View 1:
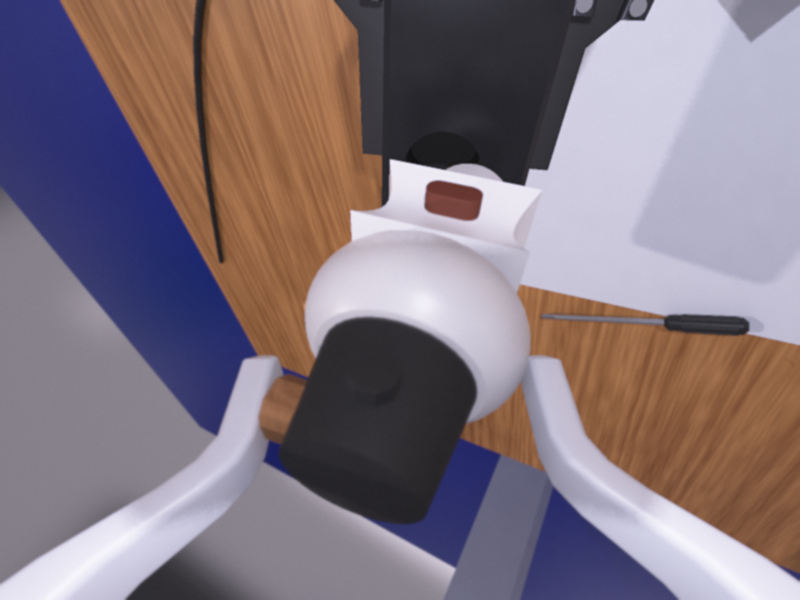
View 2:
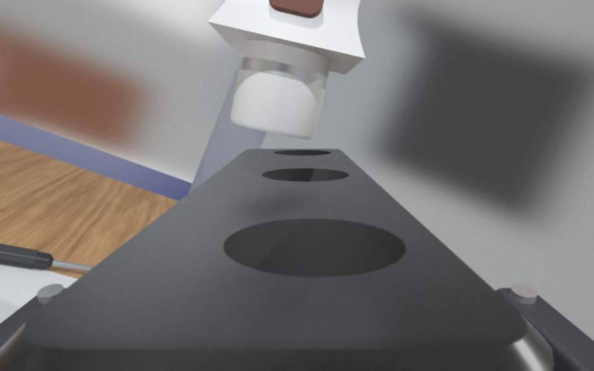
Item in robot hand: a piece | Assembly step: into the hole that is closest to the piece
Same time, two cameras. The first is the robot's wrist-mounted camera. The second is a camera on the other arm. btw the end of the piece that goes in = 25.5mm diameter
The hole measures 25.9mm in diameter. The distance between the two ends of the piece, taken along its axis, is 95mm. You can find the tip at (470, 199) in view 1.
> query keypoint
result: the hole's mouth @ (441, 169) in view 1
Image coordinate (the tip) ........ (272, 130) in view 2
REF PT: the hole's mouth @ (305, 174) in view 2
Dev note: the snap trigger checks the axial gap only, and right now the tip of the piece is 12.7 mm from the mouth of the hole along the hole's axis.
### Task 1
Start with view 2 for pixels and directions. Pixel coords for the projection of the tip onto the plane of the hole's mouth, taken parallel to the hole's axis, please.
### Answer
(272, 172)

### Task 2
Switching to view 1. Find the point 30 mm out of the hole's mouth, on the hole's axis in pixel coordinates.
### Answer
(437, 218)

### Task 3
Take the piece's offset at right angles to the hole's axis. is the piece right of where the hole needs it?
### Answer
yes

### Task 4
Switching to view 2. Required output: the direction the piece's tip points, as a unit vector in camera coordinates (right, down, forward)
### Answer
[-0.22, 0.96, 0.16]

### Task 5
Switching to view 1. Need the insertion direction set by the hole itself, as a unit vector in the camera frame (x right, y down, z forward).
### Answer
[0.11, -0.69, 0.72]

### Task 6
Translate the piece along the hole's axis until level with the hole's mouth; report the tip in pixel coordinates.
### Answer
(469, 180)

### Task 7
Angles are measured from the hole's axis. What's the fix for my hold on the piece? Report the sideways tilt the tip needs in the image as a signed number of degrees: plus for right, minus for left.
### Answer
-13°

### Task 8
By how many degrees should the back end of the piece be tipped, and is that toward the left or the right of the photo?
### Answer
13°, toward the right.

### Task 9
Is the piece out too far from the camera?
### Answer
Yes

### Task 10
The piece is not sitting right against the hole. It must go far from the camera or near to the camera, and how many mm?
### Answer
Near to the camera, by 4 mm.

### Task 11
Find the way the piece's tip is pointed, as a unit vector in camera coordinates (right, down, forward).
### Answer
[0.32, -0.66, 0.68]

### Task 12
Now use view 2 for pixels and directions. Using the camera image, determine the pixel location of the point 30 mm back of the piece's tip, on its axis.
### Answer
(293, 27)

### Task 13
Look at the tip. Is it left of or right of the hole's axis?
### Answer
left

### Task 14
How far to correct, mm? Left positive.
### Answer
-10 mm
